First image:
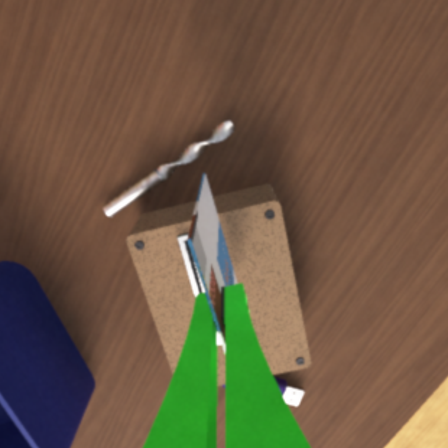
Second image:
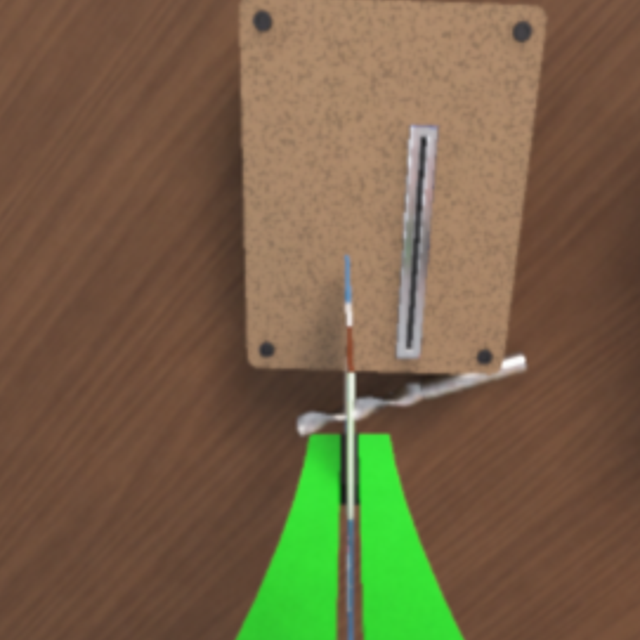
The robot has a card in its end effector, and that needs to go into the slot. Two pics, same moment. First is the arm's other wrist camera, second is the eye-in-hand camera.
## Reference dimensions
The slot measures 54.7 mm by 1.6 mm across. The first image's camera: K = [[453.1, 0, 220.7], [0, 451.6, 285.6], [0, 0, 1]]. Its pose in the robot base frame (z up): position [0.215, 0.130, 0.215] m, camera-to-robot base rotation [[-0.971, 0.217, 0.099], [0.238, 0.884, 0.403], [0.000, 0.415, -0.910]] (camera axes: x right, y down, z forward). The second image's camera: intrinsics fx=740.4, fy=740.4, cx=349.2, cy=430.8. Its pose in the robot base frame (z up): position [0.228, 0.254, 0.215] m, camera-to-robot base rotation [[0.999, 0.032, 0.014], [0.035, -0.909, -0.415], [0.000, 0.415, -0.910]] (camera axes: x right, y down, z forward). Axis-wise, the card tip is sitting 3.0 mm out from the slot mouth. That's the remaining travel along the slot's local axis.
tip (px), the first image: [221, 232]
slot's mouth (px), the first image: [201, 293]
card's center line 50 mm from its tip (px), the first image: [220, 277]
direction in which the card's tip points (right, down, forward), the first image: [0.01, -0.42, 0.91]
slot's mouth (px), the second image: [416, 250]
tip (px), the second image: [347, 354]
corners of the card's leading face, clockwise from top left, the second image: [345, 260], [348, 260], [348, 440], [345, 440]
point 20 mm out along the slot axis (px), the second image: [423, 266]
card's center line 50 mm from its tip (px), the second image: [348, 431]
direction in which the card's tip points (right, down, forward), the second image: [-0.01, -0.42, 0.91]
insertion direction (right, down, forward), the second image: [0.00, -0.41, 0.91]
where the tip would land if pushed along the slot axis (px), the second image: [347, 351]
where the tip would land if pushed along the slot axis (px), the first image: [221, 230]
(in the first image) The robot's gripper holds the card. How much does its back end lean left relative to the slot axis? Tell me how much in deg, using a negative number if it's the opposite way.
+1
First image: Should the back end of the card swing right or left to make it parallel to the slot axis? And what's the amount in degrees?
right, 1°
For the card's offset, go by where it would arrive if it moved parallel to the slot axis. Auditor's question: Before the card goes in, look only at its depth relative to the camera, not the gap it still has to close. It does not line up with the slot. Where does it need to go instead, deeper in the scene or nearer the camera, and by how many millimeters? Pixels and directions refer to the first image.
Deeper in the scene, 32.0 mm
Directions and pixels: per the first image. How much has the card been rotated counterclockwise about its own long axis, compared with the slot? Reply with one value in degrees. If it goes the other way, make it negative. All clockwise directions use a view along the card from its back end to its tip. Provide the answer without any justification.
+2
